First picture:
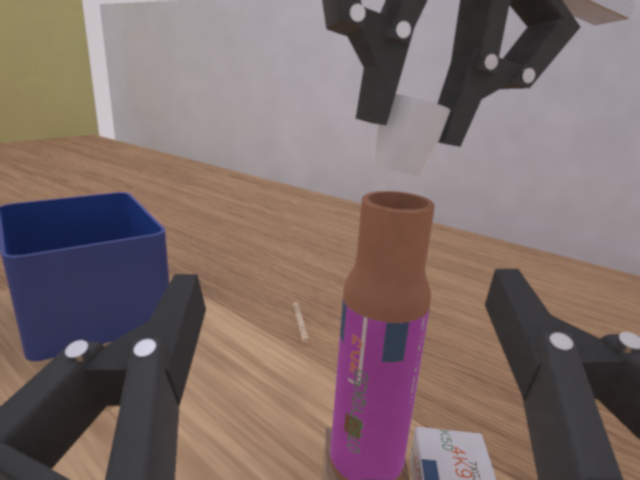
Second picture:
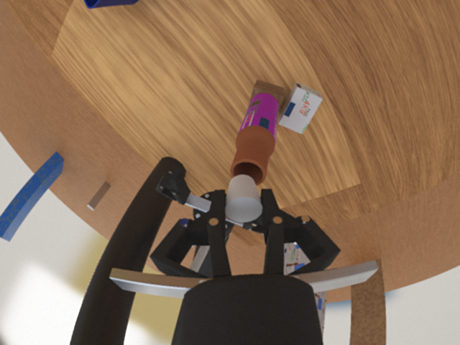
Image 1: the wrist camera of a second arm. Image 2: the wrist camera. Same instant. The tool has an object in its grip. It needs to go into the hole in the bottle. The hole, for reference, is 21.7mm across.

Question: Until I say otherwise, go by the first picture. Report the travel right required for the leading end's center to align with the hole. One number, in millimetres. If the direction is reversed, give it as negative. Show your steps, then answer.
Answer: Leading end at (396, 170), hole at (398, 200)
Gap along the axis ≈ 11.1 mm
Pushed straight in, it lands at (393, 200)
Its miss has a component of 4.9 px left
Scale that way ≈ 2.81 px/mm
Offset = 4.9 / 2.81 = 1.7 mm
So: 1.7
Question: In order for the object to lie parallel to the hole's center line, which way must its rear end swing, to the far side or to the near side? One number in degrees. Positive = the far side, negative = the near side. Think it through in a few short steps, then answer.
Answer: If it were straight, the object would be seen about 78° from end-on
It's seen about 88° from end-on
Its rear end leans 88 - 78 = 10° to the far side, so its leading end points to the near side
So: -10
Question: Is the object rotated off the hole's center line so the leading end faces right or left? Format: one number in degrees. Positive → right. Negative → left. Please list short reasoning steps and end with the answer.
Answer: Leading end at (396, 170)
20 mm back along its center line: (414, 112)
If it were straight, that would be at (403, 111)
The difference has a component of 10.6 px right
At about 3.01 px/mm, that's 10.6 / 3.01 = 3.5 mm
Its rear end leans asin(3.5 / 20) = 10° that way, so its leading end points left
So: -10
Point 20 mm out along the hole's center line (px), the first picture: (404, 144)
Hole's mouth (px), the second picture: (247, 173)
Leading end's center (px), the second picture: (242, 184)
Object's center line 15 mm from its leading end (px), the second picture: (243, 200)
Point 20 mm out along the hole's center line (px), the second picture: (242, 194)
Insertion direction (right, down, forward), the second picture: [0.23, -0.67, 0.71]
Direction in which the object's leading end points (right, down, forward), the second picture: [0.00, -0.62, 0.79]
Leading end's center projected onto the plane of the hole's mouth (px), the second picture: (245, 173)
